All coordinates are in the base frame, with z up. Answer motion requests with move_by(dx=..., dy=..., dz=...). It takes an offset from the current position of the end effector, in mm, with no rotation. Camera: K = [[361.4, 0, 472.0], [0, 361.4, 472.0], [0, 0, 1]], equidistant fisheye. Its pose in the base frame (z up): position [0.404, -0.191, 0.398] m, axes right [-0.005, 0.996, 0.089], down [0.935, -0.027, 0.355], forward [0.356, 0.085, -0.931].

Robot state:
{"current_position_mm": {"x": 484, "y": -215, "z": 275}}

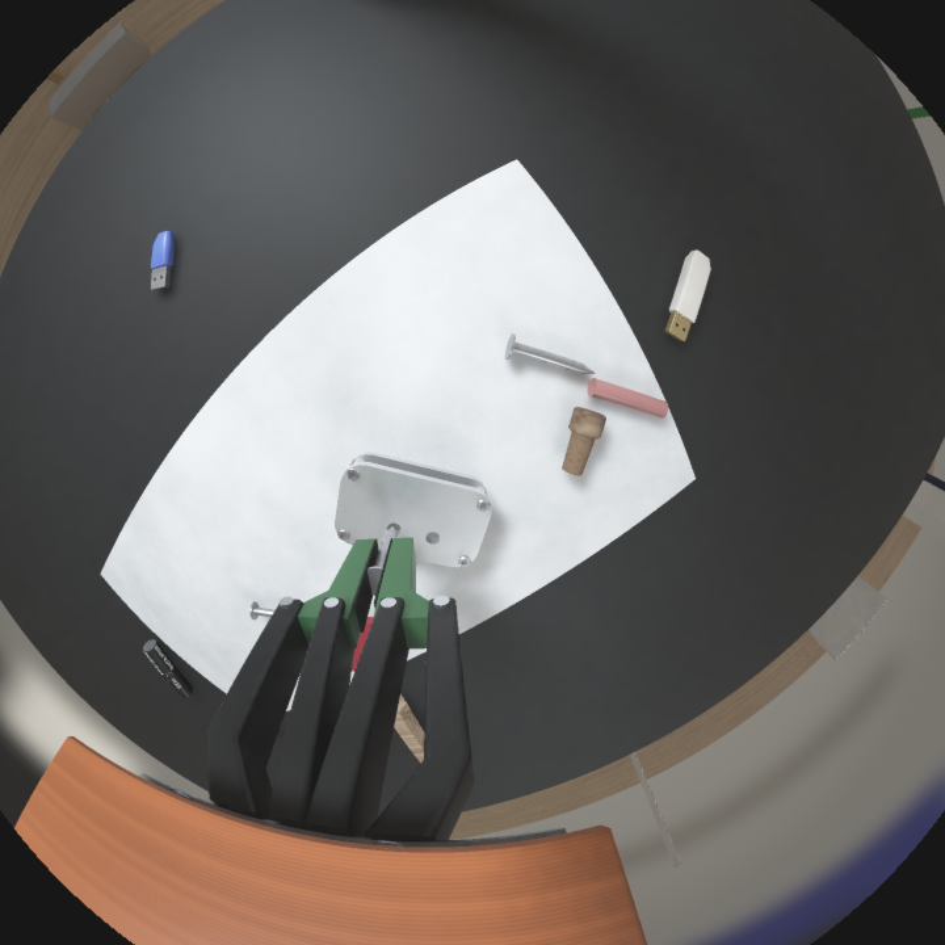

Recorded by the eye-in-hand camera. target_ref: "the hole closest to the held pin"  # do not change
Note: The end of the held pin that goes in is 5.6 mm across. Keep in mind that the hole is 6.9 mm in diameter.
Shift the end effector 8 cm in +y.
move_by(dx=0, dy=80, dz=0)
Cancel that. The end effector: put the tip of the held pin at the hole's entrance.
move_by(dx=4, dy=0, dz=-5)
